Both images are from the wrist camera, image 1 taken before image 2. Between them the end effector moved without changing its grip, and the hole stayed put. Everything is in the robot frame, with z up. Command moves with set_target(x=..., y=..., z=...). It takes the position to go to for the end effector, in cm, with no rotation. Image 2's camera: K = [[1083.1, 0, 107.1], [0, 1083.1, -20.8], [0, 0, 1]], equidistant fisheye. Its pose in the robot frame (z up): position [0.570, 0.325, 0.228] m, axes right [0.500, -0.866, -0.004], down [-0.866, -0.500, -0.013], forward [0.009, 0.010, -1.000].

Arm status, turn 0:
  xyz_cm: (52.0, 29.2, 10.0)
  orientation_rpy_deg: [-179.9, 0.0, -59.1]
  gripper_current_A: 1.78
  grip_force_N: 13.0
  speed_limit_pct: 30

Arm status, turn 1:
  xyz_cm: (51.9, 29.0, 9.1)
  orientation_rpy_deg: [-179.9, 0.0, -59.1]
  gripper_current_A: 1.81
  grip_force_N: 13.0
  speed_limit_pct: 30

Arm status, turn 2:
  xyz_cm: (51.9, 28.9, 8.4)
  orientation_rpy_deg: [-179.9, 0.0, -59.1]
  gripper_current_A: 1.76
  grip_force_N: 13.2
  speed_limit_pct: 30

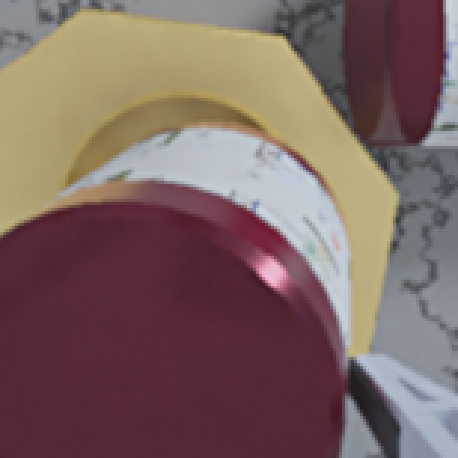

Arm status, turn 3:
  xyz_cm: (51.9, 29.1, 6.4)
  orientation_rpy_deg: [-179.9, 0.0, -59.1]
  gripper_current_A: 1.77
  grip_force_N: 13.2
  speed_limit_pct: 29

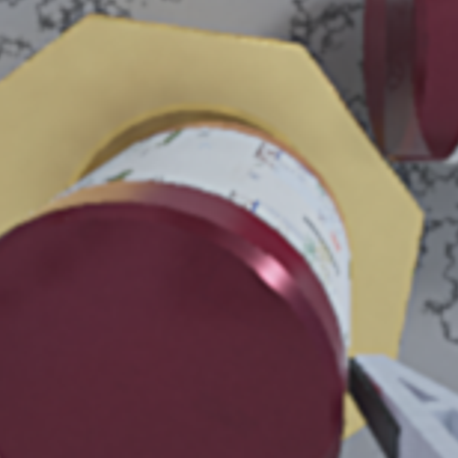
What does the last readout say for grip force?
13.2 N
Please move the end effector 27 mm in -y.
set_target(x=51.9, y=26.4, z=6.4)
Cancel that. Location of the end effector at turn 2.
(51.9, 28.9, 8.4)
